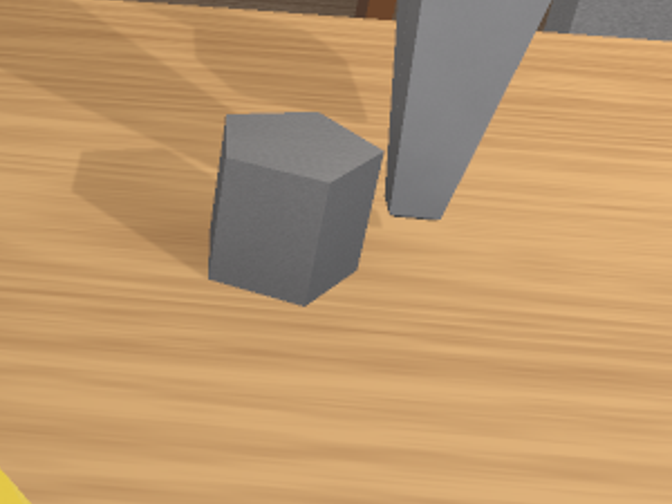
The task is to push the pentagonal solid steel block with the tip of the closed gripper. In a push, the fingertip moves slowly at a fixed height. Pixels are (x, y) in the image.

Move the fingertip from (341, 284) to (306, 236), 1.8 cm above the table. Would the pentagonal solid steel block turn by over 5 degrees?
No
